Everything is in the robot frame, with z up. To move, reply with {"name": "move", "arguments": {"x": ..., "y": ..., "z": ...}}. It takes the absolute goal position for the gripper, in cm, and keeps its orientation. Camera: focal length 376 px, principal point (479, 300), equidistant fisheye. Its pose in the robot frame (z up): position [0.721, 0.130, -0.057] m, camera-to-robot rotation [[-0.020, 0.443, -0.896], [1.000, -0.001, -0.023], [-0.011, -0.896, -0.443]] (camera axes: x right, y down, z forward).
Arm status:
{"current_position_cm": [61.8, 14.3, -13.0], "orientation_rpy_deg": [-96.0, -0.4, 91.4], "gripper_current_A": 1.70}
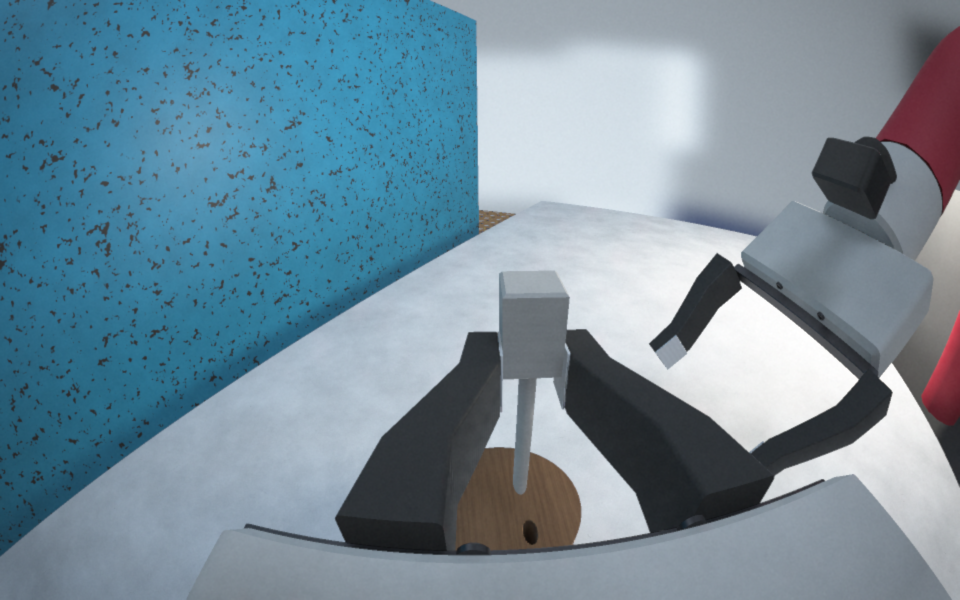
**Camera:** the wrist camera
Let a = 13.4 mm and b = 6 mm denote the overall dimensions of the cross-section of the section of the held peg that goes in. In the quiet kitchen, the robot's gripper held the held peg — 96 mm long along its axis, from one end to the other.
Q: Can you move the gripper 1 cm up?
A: {"name": "move", "arguments": {"x": 61.8, "y": 14.3, "z": -12.0}}
